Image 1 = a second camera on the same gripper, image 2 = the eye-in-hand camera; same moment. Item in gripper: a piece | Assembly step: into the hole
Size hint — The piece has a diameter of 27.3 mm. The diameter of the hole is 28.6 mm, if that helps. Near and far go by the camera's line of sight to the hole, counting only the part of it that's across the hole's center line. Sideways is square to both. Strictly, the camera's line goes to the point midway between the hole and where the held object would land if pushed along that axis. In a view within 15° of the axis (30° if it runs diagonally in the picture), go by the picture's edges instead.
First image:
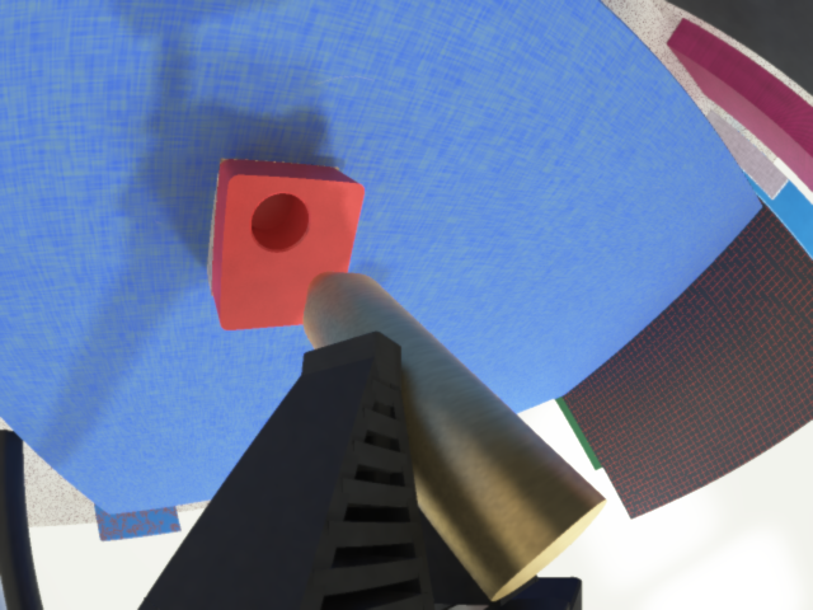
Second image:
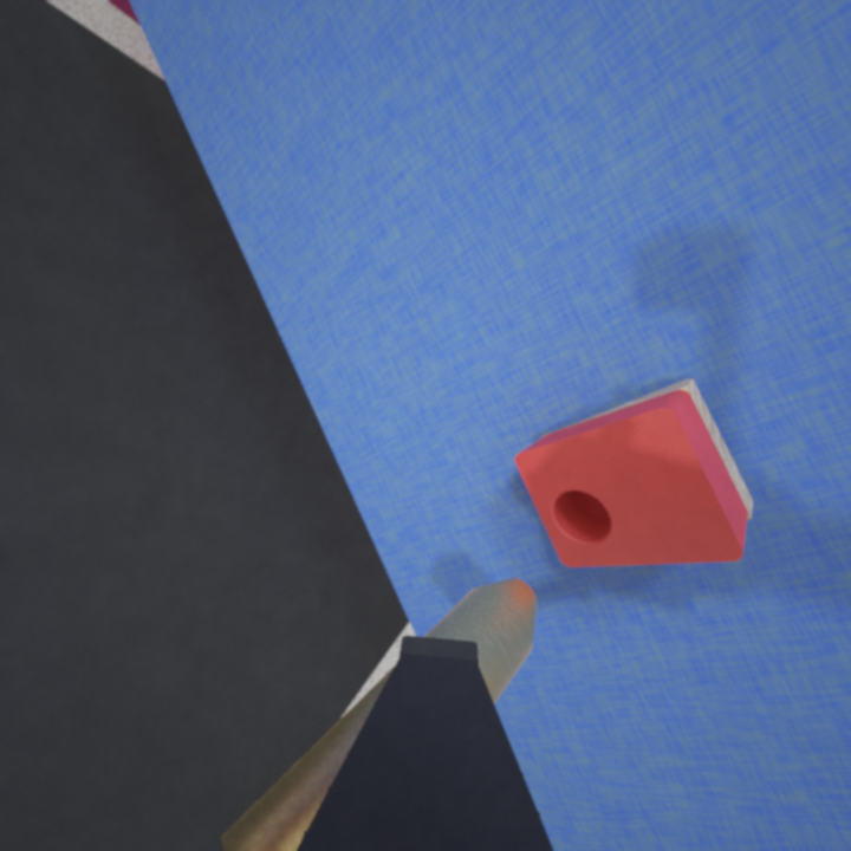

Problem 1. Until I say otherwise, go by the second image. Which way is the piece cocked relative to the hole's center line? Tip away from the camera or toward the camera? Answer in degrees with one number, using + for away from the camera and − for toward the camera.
-2
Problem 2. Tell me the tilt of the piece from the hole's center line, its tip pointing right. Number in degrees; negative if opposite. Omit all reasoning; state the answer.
+1
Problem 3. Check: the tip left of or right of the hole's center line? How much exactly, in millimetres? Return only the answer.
right, 1 mm
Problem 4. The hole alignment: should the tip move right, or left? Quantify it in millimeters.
left, 1 mm
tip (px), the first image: [326, 289]
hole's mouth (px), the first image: [280, 222]
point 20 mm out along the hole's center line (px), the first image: [292, 238]
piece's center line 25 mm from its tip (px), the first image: [357, 328]
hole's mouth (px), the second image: [579, 517]
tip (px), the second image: [521, 594]
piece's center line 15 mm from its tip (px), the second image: [499, 619]
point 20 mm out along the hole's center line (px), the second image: [564, 536]
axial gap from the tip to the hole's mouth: 65 mm
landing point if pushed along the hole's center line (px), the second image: [581, 519]
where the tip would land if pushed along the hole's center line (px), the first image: [278, 224]
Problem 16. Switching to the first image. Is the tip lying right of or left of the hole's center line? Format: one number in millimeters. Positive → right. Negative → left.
-1
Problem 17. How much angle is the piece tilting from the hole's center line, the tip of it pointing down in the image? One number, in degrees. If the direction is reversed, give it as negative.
+2
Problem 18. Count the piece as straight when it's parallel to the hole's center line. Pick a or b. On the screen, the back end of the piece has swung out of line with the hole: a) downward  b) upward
b
